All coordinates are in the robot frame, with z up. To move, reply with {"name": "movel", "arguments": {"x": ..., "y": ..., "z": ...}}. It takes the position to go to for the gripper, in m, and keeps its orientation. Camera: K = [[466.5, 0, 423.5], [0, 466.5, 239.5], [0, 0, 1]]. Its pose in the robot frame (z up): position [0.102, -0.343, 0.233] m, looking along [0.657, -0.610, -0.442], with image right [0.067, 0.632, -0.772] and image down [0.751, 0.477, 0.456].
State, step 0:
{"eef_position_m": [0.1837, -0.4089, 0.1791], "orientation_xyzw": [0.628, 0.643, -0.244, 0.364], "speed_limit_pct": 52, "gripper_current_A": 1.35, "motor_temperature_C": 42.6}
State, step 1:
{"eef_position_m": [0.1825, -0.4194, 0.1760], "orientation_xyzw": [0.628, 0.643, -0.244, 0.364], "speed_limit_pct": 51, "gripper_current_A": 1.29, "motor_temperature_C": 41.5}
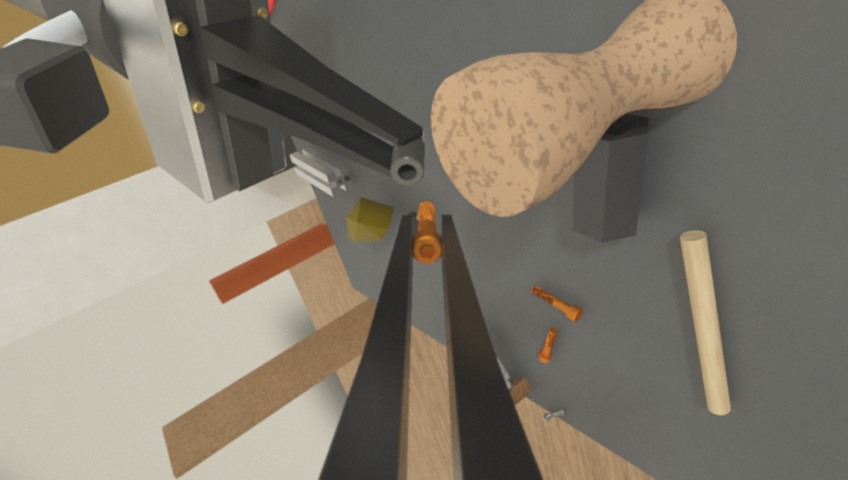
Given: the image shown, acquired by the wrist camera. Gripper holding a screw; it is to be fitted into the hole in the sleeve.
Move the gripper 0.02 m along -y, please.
{"name": "movel", "arguments": {"x": 0.1825, "y": -0.4394, "z": 0.1760}}
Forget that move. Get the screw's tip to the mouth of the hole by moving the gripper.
{"name": "movel", "arguments": {"x": 0.1829, "y": -0.4402, "z": 0.1676}}
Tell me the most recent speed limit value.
51%
